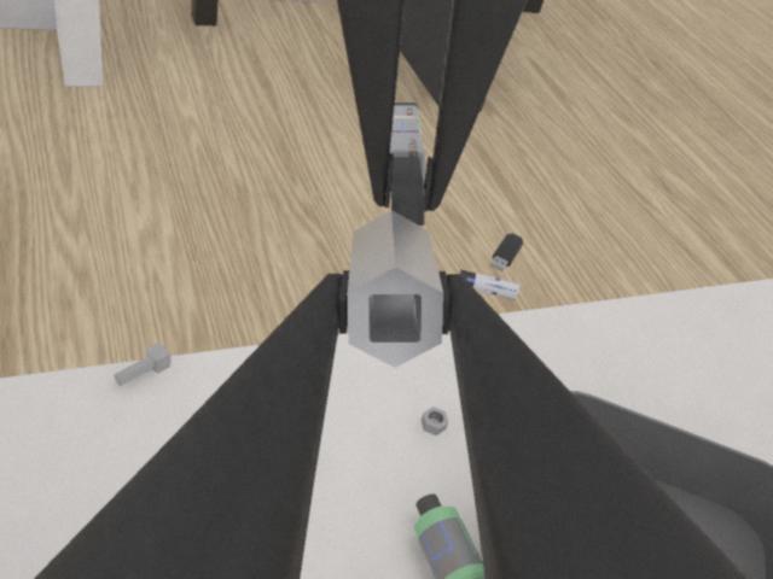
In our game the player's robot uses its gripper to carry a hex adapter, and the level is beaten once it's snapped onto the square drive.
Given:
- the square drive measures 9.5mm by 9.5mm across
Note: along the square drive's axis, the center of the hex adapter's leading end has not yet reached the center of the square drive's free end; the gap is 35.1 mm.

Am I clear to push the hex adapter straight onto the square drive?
No. Swing the hex adapter's back end 2° away from the viewer, pivoting on its leading end. Shift the hex adapter 4.5 mm to the right and 0.8 mm away from the viewer. Then guide it straight on.
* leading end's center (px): (391, 251)
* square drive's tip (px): (408, 212)
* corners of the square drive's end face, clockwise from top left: (394, 198), (422, 198), (421, 225), (394, 225)
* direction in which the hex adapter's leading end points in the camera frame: [-0.02, -0.33, 0.94]
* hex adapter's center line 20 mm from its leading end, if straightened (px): (390, 282)
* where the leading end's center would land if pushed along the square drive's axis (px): (391, 209)
